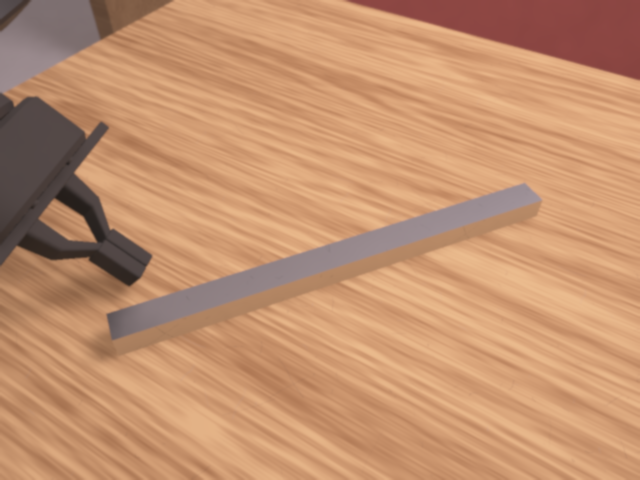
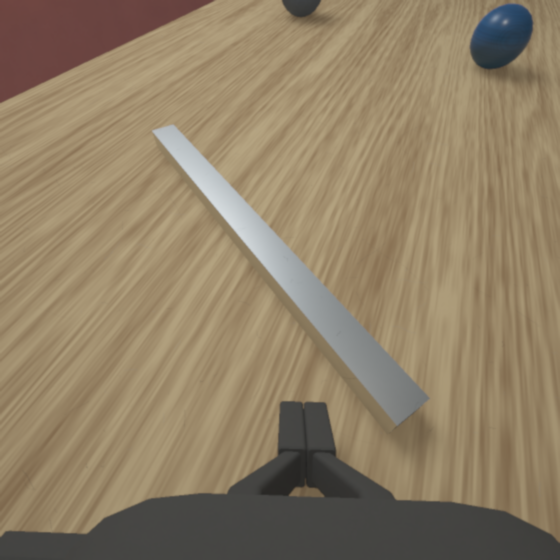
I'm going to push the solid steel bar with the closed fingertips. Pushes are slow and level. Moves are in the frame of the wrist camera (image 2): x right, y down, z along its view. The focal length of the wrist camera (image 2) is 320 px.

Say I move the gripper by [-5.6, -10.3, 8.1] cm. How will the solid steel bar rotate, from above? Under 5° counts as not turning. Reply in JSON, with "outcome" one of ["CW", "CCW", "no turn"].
{"outcome": "no turn"}

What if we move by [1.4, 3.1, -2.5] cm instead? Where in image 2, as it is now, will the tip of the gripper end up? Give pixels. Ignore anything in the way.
[352, 552]

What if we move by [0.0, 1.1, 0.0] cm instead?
[302, 446]
